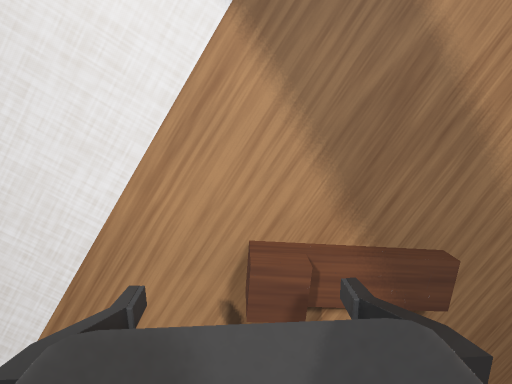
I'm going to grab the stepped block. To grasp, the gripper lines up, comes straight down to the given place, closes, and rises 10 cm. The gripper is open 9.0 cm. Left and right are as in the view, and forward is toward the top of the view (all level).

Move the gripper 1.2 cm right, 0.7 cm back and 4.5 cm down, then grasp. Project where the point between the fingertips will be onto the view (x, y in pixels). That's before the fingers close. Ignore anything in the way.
(263, 260)

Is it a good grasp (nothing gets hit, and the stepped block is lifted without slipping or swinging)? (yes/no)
yes
